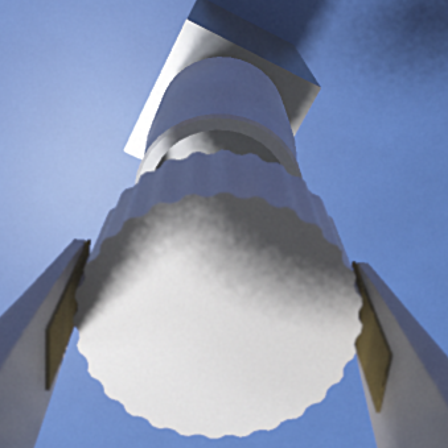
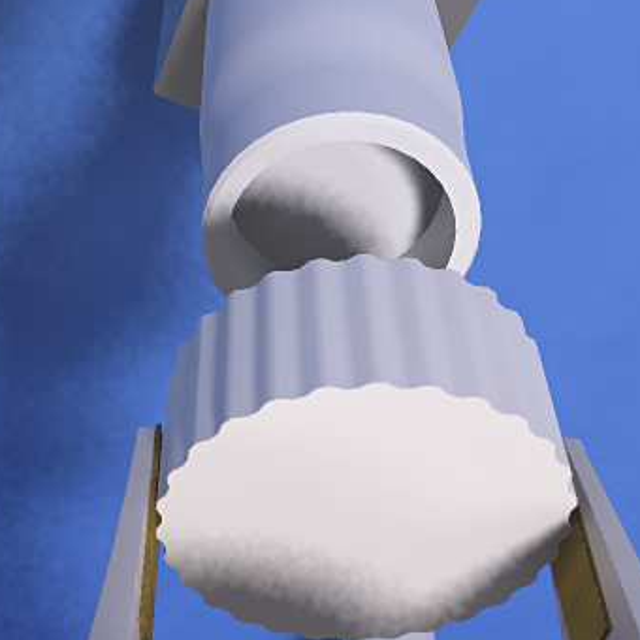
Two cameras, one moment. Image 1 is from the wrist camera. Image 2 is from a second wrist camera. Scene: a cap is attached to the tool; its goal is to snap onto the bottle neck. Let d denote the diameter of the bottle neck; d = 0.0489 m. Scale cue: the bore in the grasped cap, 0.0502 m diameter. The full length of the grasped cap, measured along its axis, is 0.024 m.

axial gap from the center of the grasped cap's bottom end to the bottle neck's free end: 40.0 mm
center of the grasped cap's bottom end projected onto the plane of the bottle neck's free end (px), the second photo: [337, 243]
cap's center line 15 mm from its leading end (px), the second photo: [358, 483]
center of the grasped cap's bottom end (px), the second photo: [352, 406]
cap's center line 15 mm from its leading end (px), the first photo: [219, 300]

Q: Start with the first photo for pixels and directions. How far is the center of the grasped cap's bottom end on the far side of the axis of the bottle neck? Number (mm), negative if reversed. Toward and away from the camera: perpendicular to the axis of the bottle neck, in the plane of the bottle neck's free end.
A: 0.0
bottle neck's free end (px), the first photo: [219, 196]
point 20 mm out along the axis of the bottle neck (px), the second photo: [347, 318]
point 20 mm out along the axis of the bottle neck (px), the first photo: [218, 226]
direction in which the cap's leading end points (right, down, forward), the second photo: [0.00, -0.75, 0.66]
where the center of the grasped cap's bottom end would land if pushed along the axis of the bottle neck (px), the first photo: [221, 196]
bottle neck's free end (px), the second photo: [340, 243]
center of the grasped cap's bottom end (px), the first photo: [219, 264]

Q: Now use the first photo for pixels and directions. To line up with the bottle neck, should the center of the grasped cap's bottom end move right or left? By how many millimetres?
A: left, 0.5 mm

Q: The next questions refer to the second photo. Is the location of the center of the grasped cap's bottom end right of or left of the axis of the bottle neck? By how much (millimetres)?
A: left, 0.5 mm
